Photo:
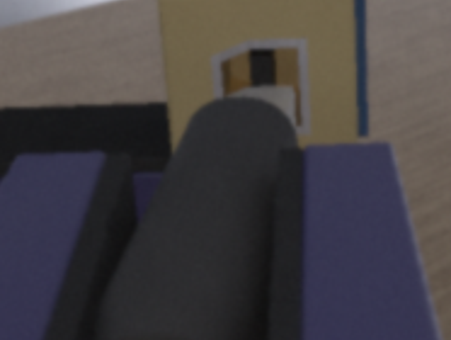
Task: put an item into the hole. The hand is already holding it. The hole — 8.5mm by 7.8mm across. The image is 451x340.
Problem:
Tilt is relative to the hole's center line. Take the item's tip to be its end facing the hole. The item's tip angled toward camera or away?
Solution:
away
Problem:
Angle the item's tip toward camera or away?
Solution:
toward
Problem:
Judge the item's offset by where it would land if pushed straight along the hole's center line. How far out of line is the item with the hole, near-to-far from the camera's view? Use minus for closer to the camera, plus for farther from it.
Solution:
+1.7 mm
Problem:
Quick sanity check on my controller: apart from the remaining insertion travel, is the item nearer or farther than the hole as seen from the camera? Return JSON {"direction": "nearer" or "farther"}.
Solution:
{"direction": "farther"}
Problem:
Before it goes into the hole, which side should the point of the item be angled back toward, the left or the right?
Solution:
It should be angled back toward the left.
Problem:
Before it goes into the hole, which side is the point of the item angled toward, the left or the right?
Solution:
It's angled toward the right.
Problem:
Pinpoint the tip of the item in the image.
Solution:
(258, 125)
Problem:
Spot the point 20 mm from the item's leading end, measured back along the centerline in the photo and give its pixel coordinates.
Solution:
(232, 203)
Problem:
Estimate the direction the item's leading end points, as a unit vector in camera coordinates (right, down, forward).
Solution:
[0.03, -0.42, 0.91]
